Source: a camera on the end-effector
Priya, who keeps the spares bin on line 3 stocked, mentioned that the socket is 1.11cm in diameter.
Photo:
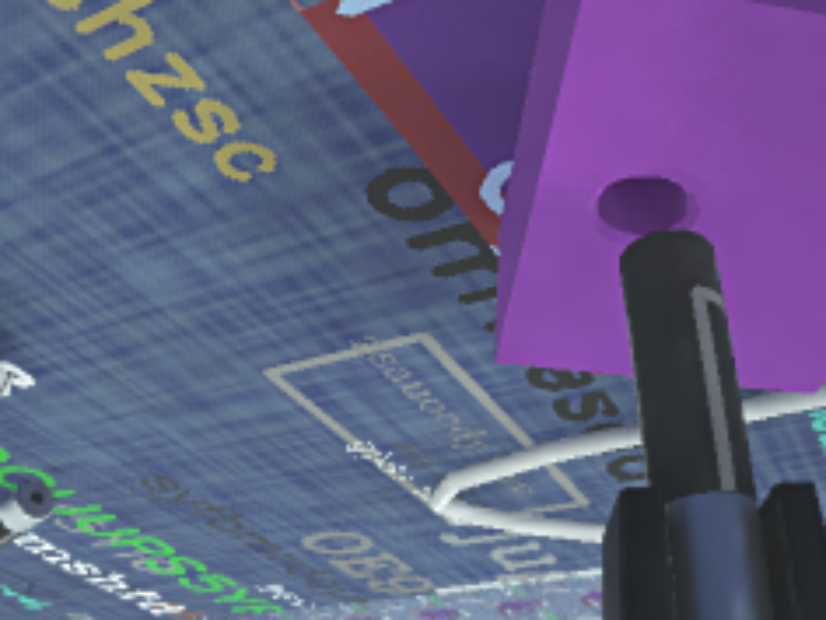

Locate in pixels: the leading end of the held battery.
(666, 255)
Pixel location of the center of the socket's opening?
(643, 212)
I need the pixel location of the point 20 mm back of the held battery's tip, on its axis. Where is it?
(691, 420)
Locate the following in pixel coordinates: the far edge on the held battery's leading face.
(667, 281)
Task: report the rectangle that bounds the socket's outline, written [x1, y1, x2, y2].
[596, 182, 689, 241]
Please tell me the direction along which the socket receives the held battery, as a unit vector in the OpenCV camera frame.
[0.08, -0.86, 0.50]
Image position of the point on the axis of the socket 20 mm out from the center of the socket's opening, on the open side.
(650, 359)
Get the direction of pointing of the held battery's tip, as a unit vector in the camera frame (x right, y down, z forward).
[-0.01, -0.87, 0.50]
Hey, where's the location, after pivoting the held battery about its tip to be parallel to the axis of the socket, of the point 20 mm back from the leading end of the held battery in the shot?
(675, 419)
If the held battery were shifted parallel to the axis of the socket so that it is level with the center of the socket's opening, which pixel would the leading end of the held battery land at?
(661, 183)
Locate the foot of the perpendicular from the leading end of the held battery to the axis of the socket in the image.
(646, 283)
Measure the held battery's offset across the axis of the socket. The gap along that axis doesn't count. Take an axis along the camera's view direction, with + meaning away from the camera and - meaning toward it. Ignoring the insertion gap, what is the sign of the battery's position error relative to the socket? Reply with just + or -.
-
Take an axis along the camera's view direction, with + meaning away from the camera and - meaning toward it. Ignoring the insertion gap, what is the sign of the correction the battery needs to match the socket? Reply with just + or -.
+
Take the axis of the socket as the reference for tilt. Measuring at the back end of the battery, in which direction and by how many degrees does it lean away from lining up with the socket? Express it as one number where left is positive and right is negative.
-5°
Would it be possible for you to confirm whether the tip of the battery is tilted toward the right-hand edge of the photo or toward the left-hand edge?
It is tilted toward the left-hand edge.
